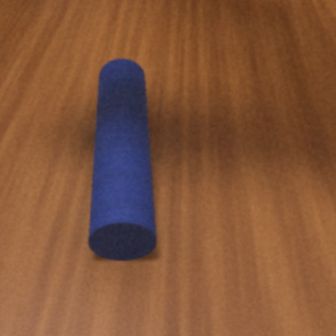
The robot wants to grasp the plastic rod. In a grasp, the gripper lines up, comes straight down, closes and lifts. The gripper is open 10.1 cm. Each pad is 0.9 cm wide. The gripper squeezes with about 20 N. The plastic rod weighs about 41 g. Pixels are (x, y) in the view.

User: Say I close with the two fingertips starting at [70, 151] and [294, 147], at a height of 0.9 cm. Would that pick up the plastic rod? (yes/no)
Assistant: yes
